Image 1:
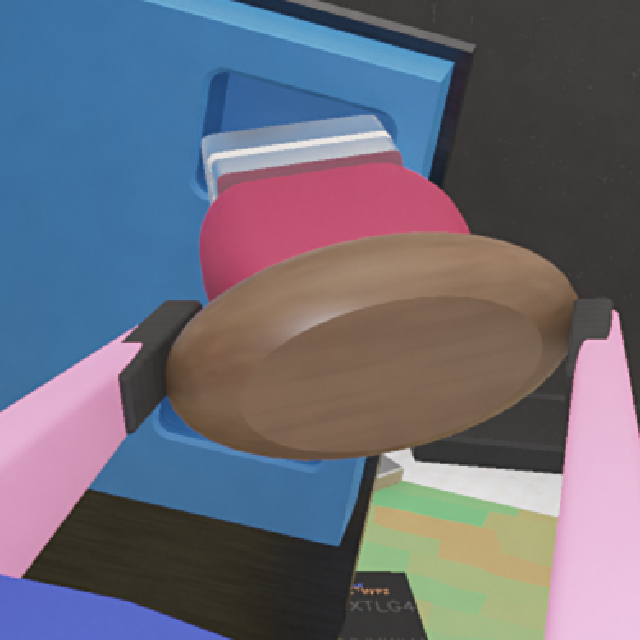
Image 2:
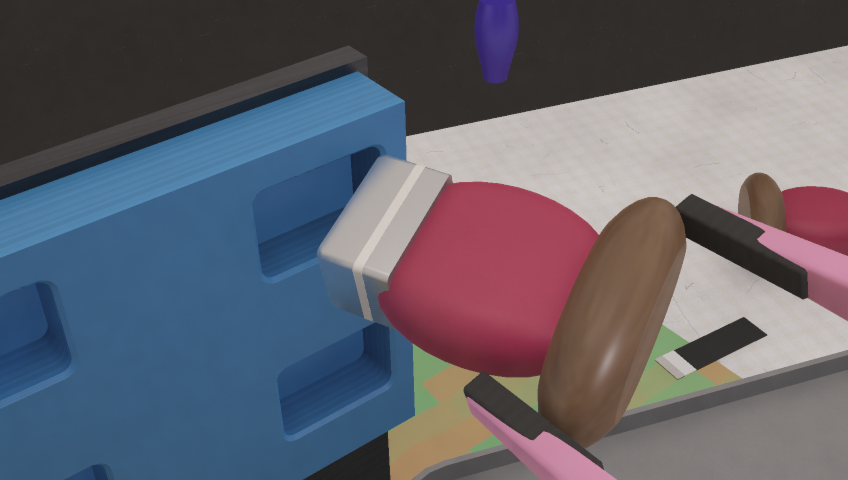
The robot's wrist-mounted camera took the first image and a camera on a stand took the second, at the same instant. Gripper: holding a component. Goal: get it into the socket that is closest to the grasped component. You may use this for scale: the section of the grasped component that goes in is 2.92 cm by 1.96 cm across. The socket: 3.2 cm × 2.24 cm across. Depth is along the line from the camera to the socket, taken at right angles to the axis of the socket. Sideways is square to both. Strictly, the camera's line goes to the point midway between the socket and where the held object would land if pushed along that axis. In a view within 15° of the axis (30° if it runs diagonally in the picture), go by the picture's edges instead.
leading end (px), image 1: (295, 174)
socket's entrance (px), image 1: (292, 155)
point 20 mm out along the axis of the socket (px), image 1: (262, 187)
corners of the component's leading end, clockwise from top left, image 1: (203, 135), (371, 113), (379, 210), (218, 236)
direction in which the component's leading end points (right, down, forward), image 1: [-0.42, -0.52, 0.75]
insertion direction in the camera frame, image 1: [-0.02, -0.39, 0.92]
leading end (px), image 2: (355, 228)
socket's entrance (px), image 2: (324, 214)
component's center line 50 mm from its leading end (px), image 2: (578, 305)
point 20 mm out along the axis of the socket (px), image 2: (378, 258)
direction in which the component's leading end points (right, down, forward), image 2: [-0.89, -0.30, 0.33]
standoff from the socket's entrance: 0.81 cm
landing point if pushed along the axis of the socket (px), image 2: (334, 211)
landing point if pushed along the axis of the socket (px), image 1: (306, 162)
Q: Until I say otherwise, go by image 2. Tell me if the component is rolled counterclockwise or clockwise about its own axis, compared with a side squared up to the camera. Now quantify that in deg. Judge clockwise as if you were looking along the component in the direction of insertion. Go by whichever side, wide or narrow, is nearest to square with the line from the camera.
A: clockwise, 32 degrees
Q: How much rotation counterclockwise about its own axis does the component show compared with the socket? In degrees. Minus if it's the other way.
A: 16
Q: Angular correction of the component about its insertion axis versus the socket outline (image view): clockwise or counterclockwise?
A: clockwise
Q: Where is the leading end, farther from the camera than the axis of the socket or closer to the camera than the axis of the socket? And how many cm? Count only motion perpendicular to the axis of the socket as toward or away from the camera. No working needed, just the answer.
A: farther, 0.19 cm
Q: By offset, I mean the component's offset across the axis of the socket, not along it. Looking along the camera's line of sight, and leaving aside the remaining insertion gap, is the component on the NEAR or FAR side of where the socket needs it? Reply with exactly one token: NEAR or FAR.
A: FAR
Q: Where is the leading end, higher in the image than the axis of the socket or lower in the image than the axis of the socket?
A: higher
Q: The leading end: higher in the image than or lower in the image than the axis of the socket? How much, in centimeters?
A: higher, 0.17 cm
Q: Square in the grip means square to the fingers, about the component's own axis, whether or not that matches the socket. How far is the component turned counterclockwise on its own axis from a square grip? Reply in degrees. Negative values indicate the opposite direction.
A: -2
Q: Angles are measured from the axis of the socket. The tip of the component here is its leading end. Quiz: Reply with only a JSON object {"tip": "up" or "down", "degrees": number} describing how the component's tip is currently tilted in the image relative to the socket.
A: {"tip": "down", "degrees": 19}
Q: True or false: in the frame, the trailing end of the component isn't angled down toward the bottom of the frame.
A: True
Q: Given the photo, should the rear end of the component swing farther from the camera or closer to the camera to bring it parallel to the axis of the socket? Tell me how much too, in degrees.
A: closer, 19 degrees
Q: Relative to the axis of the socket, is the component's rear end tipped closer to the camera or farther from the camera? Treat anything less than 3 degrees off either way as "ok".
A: farther
